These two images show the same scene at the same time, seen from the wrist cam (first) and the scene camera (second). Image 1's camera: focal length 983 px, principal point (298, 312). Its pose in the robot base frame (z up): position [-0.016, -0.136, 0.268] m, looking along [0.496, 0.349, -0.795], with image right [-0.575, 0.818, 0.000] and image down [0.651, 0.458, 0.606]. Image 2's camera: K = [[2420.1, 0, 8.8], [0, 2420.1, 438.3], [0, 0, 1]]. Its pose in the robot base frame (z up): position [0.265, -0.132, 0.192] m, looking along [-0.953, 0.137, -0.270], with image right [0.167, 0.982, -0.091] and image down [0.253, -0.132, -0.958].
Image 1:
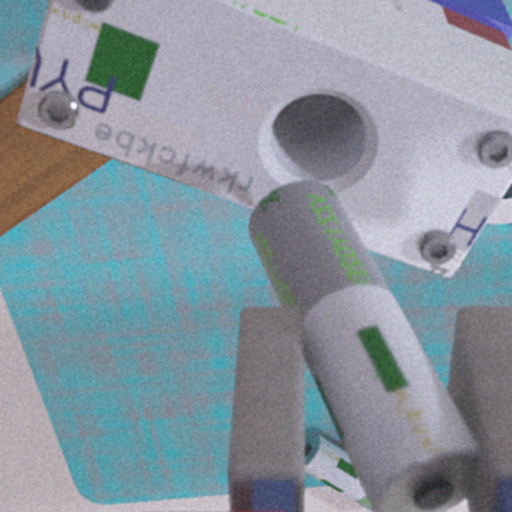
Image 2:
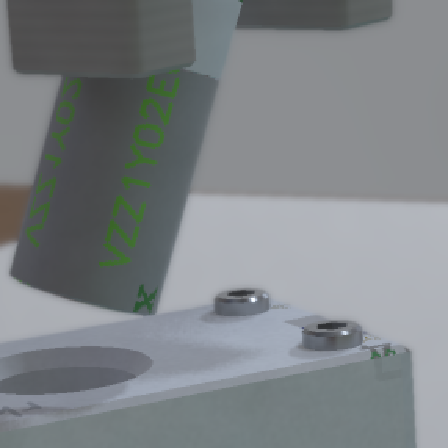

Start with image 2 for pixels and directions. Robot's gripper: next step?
Swing the gripped battery's back end 20 degrees to the left and 7 degrees nearer to the camera, pivoting on its leading end. Shift the gripped battery 2.7 mm to the left and 8.0 mm further from the camera. Then push it straight in.
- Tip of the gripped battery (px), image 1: (293, 217)
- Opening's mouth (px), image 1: (318, 144)
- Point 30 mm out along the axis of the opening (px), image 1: (322, 255)
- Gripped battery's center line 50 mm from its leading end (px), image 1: (431, 490)
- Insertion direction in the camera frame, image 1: [0.00, -0.61, 0.80]
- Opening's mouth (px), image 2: (60, 369)
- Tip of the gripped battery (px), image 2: (81, 297)
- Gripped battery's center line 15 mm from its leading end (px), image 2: (123, 140)
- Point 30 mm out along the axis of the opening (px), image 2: (32, 61)
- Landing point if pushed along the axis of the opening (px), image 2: (89, 387)
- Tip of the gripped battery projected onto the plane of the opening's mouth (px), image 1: (293, 187)
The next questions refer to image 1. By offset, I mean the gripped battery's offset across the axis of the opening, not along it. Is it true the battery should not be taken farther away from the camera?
Yes
